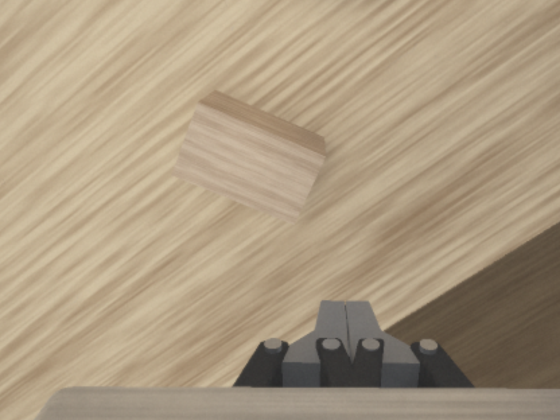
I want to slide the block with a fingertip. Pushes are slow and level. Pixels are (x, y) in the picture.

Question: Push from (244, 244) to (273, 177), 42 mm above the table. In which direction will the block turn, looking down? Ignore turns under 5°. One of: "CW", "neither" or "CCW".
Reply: CCW
